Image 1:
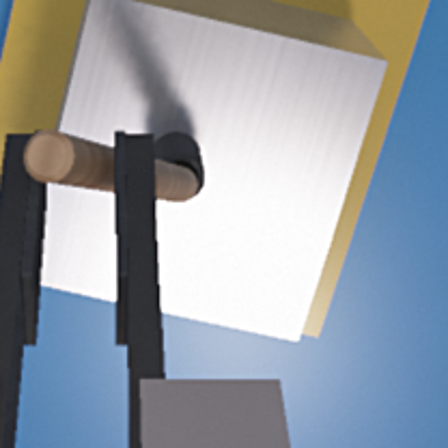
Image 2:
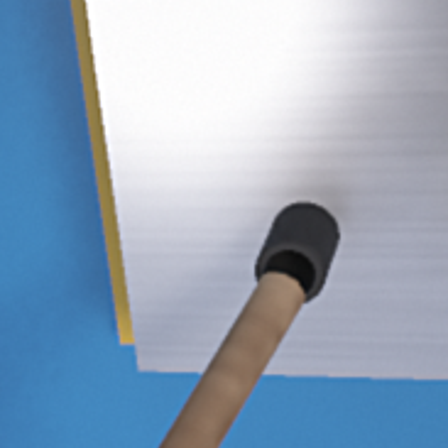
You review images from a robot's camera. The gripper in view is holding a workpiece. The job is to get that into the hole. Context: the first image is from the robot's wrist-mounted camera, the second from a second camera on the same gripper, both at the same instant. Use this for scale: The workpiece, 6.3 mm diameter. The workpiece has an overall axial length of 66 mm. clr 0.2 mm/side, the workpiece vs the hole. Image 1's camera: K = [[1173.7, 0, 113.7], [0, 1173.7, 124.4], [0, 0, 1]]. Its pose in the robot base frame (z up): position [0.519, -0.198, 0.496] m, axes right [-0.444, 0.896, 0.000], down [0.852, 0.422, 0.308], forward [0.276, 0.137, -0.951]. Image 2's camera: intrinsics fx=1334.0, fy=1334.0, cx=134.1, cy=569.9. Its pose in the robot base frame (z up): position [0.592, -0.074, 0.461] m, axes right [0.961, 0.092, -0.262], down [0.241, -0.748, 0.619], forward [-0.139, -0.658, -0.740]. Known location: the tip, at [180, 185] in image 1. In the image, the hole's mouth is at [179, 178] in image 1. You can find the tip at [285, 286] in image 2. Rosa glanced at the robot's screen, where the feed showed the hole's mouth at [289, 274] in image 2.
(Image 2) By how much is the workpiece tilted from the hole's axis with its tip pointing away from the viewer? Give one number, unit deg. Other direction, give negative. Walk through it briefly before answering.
Tip at [285, 286]
20 mm back along its center line: [211, 408]
If it were straight, that would be at [253, 366]
The difference has a component of 66.5 px away from the viewer
At about 7.13 px/mm, that's 66.5 / 7.13 = 9.3 mm
Its back end leans asin(9.3 / 20) = 28° that way, so its tip points toward the viewer
Answer: -28
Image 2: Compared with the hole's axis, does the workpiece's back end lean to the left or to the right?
Left
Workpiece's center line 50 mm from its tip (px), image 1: [88, 164]
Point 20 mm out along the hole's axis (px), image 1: [186, 223]
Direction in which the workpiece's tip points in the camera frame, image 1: [0.29, 0.10, 0.95]
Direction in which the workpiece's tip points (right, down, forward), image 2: [0.48, -0.81, 0.33]
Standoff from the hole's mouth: 3.3 mm
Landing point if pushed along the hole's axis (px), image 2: [289, 274]
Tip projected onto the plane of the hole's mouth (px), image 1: [179, 178]
